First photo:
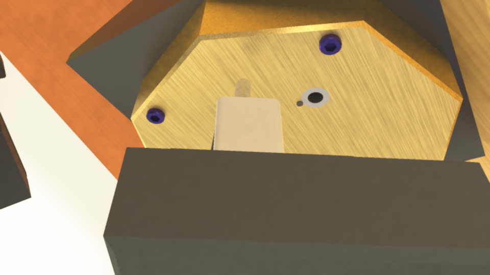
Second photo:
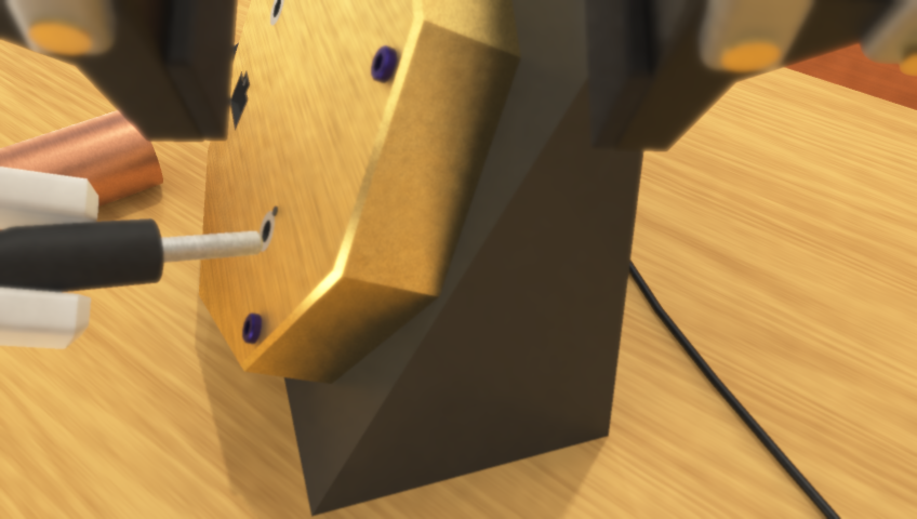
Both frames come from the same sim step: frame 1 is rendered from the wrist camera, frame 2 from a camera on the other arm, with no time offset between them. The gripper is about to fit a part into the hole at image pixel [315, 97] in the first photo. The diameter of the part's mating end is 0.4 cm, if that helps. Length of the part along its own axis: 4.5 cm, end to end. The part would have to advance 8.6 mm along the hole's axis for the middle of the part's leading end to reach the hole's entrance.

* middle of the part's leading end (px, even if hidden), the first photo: (243, 84)
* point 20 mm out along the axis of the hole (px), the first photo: (318, 149)
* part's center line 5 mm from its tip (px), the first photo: (242, 92)
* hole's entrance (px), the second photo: (266, 231)
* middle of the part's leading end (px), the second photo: (259, 242)
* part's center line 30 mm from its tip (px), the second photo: (73, 257)
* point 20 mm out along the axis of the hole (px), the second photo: (165, 207)
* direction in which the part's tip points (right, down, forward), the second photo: [0.81, -0.08, 0.59]
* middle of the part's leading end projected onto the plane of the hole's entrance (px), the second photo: (306, 253)
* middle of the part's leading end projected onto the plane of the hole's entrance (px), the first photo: (245, 63)

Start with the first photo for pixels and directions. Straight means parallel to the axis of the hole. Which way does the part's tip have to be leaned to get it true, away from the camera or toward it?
Toward

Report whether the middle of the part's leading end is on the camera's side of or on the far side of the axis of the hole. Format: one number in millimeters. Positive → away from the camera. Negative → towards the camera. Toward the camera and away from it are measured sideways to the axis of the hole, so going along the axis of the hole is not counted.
-13.2

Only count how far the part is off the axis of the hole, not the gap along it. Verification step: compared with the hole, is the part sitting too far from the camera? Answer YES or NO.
NO
